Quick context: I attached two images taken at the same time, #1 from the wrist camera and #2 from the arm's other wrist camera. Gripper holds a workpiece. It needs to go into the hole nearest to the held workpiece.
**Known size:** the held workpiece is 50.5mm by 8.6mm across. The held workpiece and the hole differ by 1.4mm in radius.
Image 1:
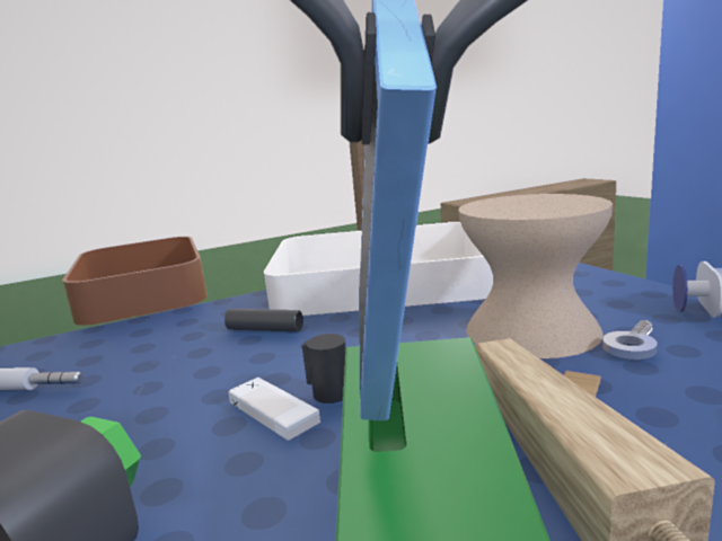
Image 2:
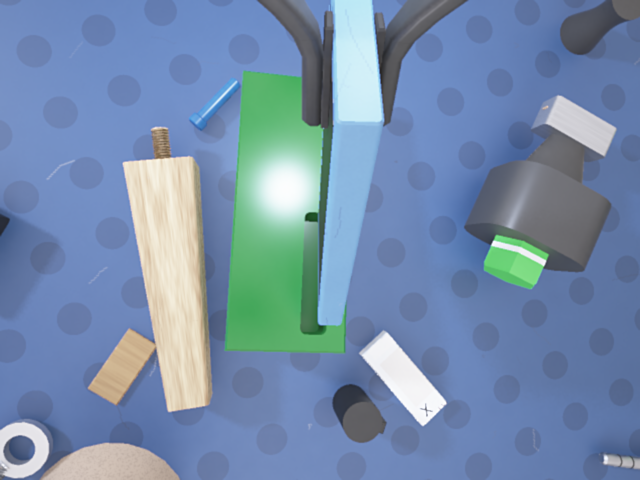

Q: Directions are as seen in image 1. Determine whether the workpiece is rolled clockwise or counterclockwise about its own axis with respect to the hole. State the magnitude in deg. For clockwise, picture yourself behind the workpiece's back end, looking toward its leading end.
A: 0°
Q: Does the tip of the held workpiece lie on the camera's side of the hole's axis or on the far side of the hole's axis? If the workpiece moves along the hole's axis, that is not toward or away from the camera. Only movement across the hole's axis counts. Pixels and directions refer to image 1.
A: Camera's side
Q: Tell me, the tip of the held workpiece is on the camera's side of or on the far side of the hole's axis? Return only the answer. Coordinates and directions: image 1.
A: Camera's side
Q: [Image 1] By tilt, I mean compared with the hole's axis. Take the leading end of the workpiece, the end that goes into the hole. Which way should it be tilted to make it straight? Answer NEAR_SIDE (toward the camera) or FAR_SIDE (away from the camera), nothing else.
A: NEAR_SIDE
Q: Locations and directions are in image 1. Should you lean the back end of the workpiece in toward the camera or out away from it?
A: away
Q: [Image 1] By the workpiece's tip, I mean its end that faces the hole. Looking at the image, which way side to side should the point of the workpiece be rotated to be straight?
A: Right
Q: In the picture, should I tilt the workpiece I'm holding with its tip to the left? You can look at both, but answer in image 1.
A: No
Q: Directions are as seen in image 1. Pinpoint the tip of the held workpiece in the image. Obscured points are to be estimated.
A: (372, 349)
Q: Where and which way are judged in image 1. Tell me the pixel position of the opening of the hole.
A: (384, 395)
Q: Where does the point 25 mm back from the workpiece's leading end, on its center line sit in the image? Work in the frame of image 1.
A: (376, 298)
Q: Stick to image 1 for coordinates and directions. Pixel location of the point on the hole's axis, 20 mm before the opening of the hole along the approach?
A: (379, 345)
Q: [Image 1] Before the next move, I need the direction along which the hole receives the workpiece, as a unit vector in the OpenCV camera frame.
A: [0.09, 0.92, 0.39]
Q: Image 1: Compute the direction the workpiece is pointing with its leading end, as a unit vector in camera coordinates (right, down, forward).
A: [-0.03, 0.71, 0.71]
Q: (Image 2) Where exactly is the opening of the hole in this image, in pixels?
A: (315, 272)
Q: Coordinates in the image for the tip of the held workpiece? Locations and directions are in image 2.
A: (329, 264)
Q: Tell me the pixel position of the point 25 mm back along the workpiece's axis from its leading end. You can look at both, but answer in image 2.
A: (332, 230)
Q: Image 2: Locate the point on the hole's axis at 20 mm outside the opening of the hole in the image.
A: (322, 268)
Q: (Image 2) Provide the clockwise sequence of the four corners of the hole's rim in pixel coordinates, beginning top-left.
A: (304, 211), (330, 213), (326, 335), (299, 334)
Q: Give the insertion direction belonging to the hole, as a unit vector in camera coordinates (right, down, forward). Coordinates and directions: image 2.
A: [-0.15, 0.15, 0.98]
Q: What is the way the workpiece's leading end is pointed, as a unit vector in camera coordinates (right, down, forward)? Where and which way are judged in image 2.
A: [-0.03, 0.51, 0.86]
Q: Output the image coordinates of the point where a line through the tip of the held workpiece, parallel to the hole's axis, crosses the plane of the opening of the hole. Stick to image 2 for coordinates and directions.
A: (321, 268)
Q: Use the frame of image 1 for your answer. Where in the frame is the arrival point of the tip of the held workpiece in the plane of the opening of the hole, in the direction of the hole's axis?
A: (377, 399)
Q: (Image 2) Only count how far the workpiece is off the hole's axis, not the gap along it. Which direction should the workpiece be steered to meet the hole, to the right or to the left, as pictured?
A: It should be steered to the left.
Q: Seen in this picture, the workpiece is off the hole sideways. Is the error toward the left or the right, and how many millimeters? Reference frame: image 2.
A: Toward the right, 2.6 mm
